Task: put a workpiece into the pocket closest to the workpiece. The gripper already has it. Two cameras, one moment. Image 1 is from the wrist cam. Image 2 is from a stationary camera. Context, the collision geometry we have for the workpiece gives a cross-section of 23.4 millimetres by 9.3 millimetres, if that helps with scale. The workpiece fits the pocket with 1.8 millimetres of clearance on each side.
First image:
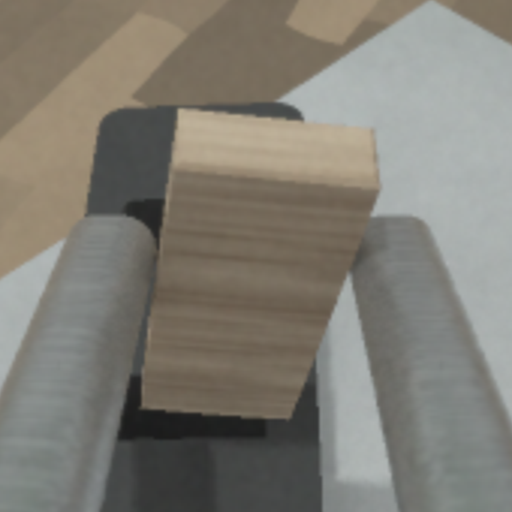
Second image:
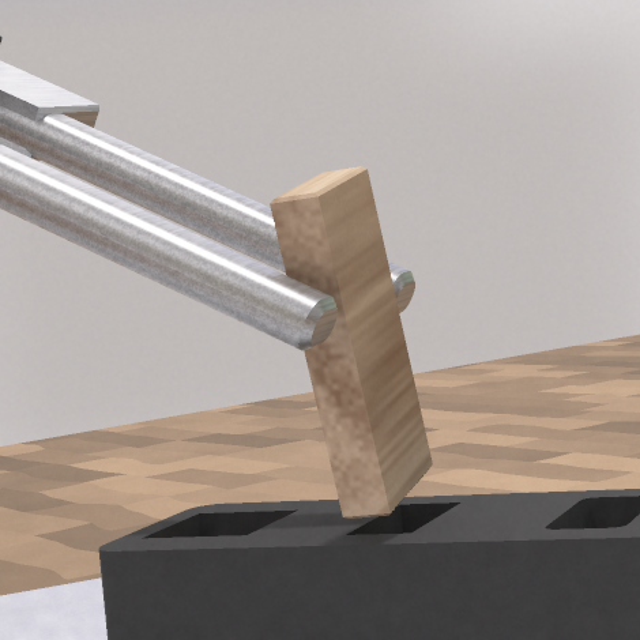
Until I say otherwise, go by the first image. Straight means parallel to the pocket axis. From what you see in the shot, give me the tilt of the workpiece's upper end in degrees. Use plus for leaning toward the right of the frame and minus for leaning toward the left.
11°
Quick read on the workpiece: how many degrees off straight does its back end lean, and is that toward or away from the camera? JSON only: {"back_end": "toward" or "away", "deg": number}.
{"back_end": "toward", "deg": 5}
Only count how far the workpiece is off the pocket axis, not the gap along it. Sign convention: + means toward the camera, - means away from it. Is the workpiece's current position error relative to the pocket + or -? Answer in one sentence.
The error is +.
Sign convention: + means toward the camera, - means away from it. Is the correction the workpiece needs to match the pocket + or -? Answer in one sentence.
The correction is -.
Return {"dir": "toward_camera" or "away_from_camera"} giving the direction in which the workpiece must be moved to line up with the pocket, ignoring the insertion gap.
{"dir": "away_from_camera"}
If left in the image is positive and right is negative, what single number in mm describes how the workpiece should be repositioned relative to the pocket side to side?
+5.5 mm
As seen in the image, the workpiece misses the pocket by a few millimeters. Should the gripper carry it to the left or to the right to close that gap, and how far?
To the left, 5.5 mm
